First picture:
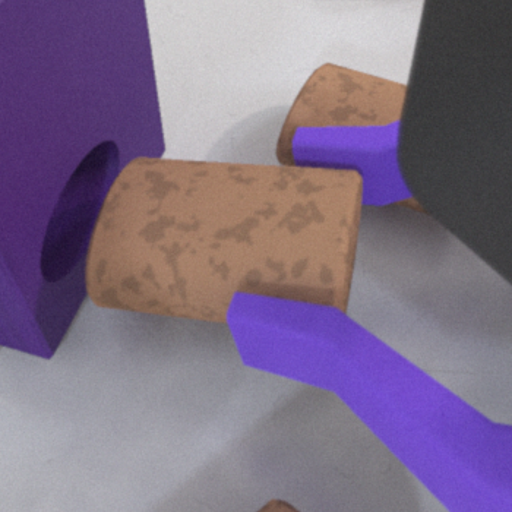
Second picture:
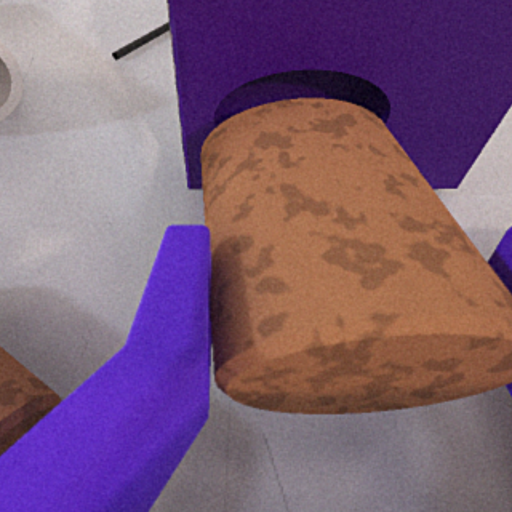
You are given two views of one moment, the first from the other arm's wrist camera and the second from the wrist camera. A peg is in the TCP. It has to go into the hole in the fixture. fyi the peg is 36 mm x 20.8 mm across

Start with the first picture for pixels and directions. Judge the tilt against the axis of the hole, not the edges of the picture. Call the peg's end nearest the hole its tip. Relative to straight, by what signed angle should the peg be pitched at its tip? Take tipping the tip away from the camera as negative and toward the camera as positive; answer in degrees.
+3°
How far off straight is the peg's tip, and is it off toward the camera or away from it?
3°, away from the camera
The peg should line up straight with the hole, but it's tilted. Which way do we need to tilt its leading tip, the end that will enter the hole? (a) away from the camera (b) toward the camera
b
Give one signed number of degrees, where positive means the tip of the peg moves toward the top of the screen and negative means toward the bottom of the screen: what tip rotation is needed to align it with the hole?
8
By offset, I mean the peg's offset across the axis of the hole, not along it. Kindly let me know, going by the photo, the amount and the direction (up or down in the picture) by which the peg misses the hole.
Down, 2.2 mm
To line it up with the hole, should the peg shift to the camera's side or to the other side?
the other side
